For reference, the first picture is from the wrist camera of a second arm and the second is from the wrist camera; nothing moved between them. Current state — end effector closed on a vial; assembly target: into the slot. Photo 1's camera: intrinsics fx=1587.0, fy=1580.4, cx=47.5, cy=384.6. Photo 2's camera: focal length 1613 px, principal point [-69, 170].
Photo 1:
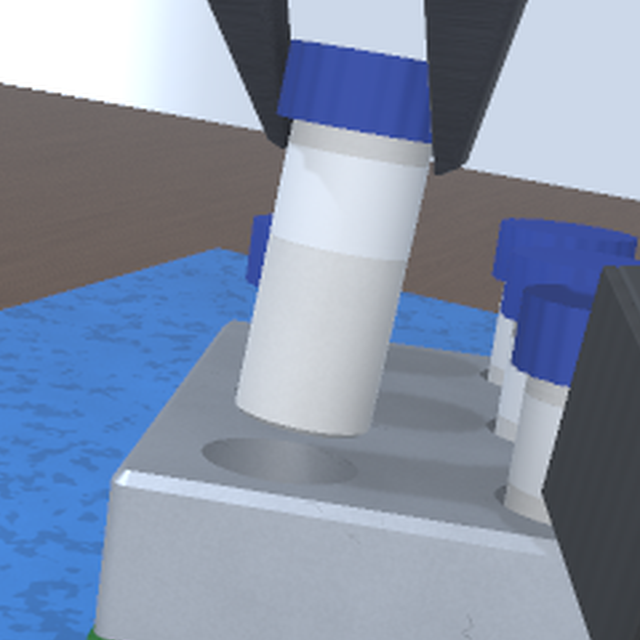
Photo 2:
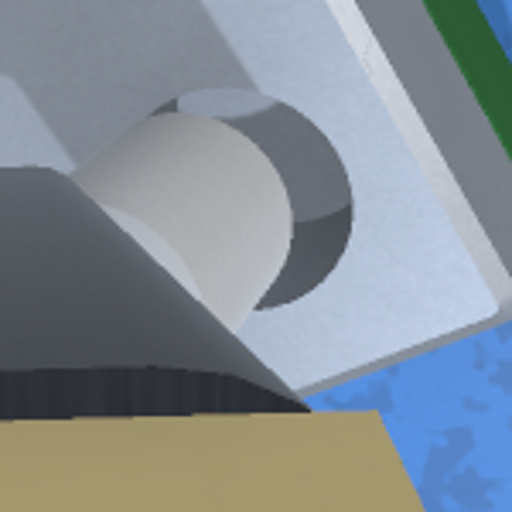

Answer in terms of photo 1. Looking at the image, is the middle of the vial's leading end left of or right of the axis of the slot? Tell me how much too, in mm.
2.5 mm right

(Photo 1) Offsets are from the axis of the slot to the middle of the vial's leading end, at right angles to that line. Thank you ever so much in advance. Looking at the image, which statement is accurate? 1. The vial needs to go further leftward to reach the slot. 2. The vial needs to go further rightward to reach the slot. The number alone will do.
1
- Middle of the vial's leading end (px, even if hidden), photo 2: [189, 212]

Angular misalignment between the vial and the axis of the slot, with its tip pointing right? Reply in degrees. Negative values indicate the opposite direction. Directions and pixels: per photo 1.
-4

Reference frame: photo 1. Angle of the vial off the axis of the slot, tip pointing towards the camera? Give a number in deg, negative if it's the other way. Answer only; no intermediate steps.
2

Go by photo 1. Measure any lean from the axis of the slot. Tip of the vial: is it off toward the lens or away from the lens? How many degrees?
Toward the lens, 2°
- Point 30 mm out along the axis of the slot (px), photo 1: [304, 282]
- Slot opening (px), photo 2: [231, 201]

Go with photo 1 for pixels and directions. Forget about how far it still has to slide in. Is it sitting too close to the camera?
No

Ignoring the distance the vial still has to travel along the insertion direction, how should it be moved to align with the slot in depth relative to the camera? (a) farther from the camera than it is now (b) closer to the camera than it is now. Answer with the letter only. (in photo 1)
b
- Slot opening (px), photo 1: [279, 460]
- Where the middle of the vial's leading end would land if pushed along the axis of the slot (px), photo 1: [295, 459]
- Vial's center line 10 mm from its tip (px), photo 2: [158, 244]
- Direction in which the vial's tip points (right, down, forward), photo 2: [0.44, -0.30, 0.84]
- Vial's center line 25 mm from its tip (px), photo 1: [332, 273]
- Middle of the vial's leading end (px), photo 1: [300, 420]
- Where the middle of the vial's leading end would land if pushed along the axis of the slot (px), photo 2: [204, 189]
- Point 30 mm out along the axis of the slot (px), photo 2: [157, 318]

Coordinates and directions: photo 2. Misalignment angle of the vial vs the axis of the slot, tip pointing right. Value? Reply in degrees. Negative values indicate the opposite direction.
4
